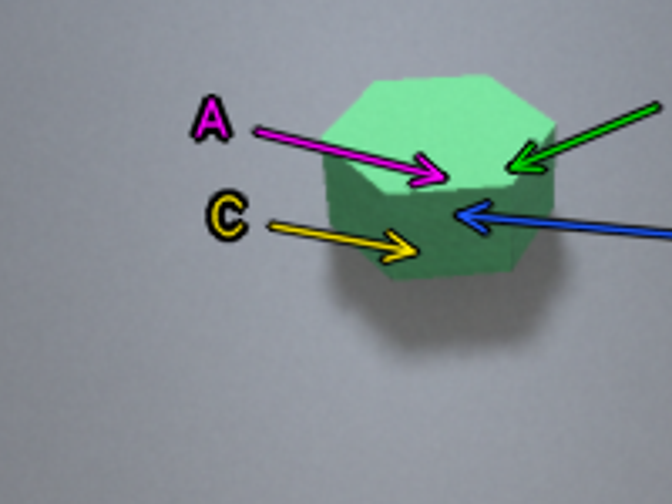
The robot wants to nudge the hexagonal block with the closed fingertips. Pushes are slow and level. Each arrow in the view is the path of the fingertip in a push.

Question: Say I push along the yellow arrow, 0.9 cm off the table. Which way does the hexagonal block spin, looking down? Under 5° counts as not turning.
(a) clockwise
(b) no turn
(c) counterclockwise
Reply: c
